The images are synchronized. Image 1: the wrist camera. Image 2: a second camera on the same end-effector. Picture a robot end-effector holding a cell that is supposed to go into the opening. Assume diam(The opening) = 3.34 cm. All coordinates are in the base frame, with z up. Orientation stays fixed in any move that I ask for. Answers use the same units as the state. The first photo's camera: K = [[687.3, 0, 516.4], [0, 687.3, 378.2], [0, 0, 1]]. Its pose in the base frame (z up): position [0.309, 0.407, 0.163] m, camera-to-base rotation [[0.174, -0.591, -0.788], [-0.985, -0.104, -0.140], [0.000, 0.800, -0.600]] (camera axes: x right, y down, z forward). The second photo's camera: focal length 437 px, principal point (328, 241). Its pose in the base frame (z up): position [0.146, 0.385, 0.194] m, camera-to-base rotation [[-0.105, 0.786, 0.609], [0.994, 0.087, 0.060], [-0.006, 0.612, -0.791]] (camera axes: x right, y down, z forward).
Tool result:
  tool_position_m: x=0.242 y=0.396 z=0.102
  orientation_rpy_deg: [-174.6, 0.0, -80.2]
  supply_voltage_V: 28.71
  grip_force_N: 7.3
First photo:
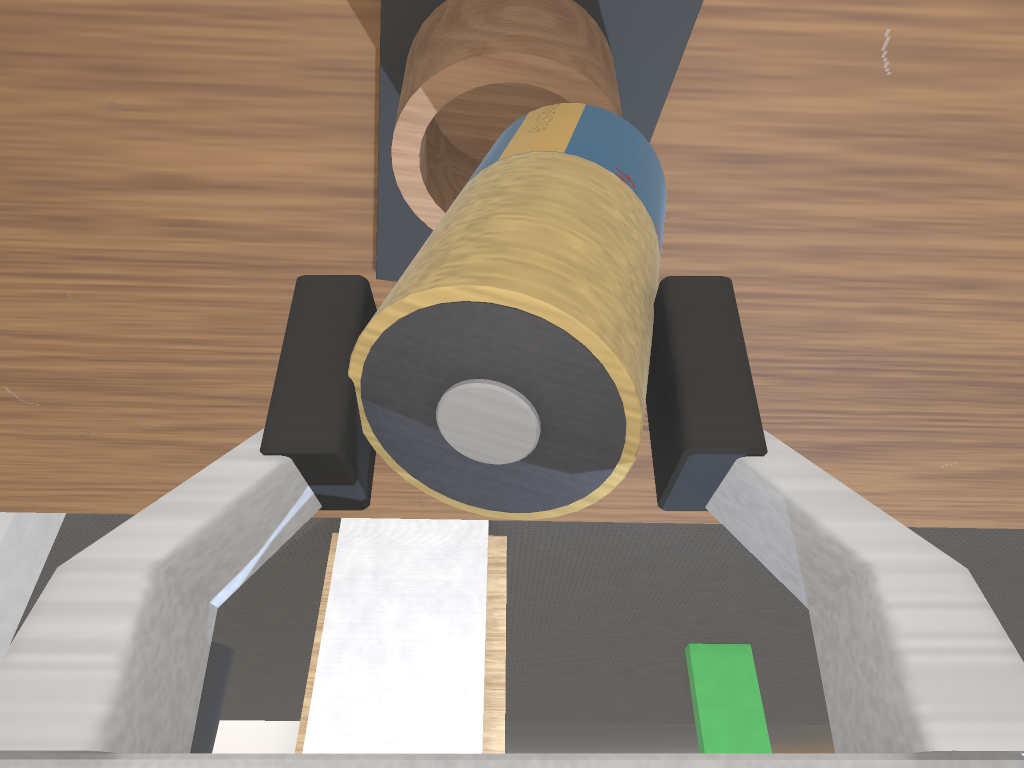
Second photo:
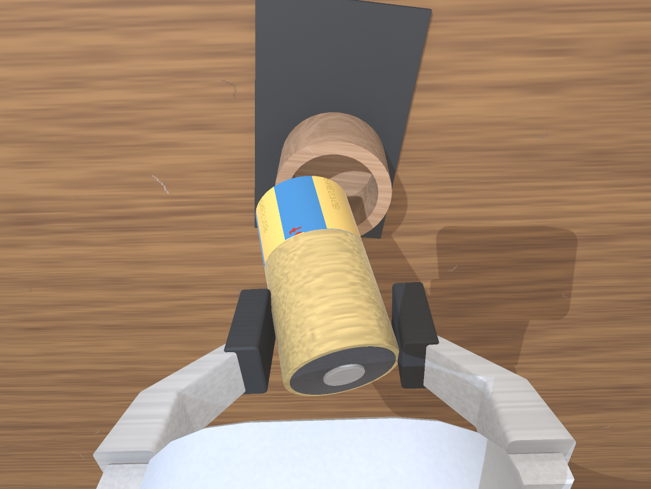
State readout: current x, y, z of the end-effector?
x=0.242 y=0.396 z=0.102
